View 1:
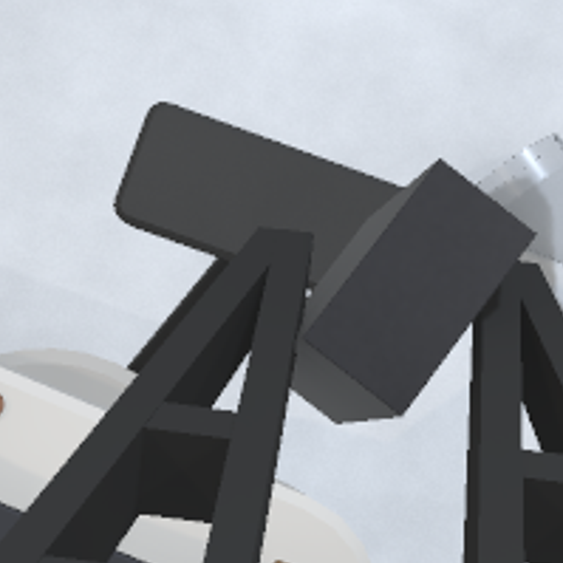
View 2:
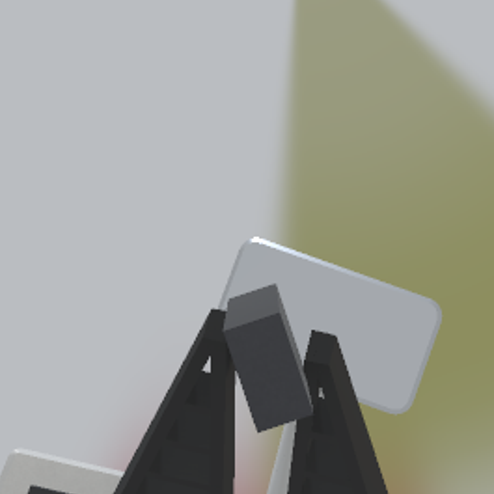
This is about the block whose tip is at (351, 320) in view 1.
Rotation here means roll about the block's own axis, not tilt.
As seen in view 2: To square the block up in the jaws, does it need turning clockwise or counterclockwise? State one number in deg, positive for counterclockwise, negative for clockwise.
-30
